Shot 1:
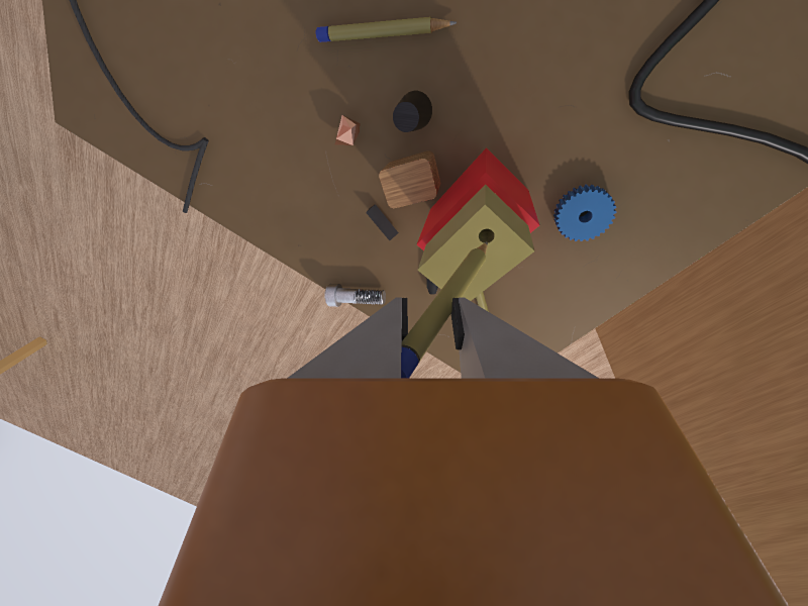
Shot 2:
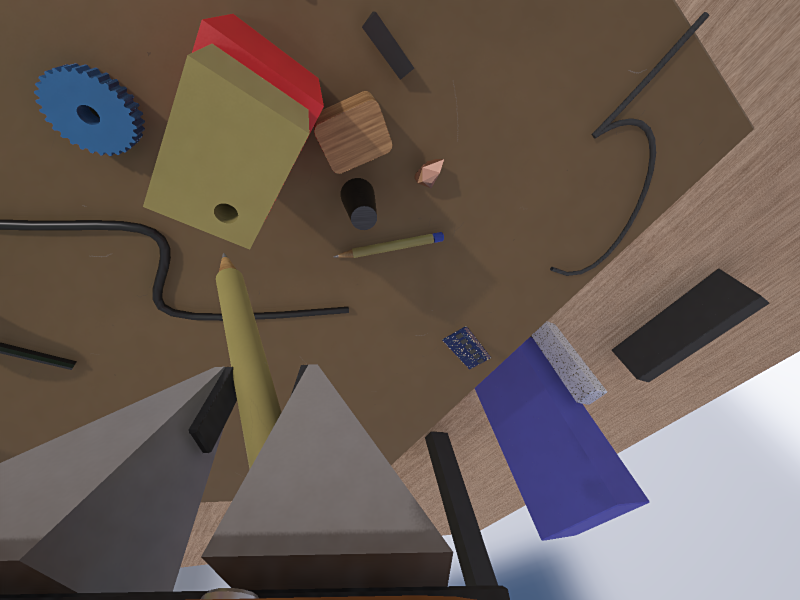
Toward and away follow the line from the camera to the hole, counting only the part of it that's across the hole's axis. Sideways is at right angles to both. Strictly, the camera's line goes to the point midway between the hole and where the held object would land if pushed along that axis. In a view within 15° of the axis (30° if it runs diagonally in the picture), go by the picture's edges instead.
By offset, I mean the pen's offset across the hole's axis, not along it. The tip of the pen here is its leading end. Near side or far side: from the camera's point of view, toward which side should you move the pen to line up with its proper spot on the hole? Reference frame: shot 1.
Far side
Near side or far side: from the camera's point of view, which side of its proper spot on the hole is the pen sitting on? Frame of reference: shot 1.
Near side
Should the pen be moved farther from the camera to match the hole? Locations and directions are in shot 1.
Yes
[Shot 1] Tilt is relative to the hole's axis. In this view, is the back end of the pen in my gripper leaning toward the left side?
Yes
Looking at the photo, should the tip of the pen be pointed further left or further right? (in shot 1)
It should be pointed further left.
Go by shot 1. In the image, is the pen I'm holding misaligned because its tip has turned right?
Yes
